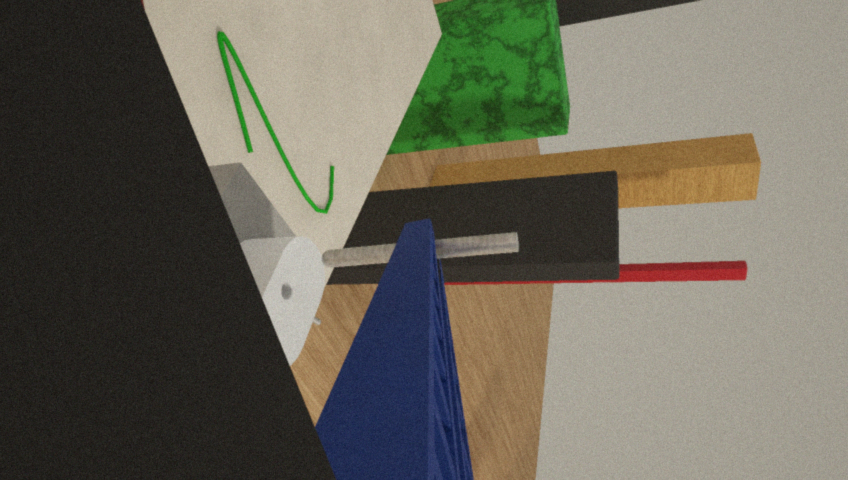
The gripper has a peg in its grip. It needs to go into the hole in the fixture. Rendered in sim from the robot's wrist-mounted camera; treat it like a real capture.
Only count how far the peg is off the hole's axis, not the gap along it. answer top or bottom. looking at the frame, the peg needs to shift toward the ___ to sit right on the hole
bottom

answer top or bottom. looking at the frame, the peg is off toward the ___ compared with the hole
top

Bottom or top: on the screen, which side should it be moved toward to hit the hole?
bottom

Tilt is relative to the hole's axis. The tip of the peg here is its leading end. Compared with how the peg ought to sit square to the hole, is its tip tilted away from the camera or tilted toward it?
Toward it

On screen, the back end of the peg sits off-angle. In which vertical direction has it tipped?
Up

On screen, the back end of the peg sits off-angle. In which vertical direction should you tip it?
Down

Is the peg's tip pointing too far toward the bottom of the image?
Yes

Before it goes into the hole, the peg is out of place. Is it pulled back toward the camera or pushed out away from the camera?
Pulled back

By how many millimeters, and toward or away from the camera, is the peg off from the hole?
5.9 mm toward the camera.

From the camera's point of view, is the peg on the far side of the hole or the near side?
The near side
